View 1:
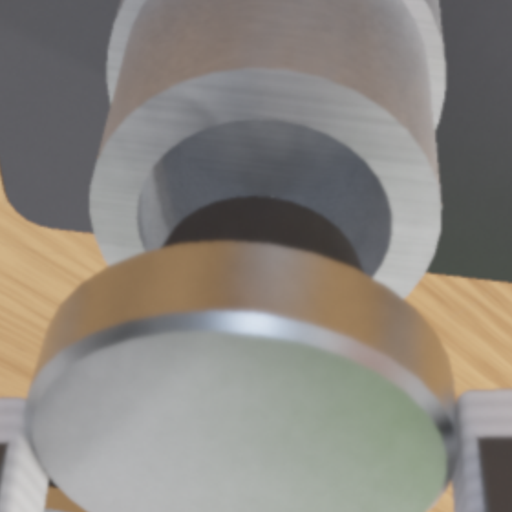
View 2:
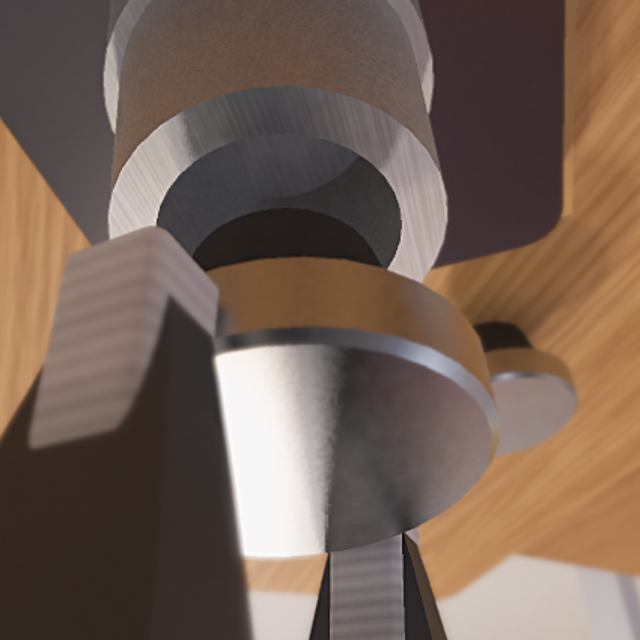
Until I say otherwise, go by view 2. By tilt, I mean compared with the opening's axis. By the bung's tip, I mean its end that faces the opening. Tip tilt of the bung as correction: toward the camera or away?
As correction, the tip should be tilted 2° toward the camera.
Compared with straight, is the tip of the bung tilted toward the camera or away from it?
The tip is tilted 2° away from the camera.
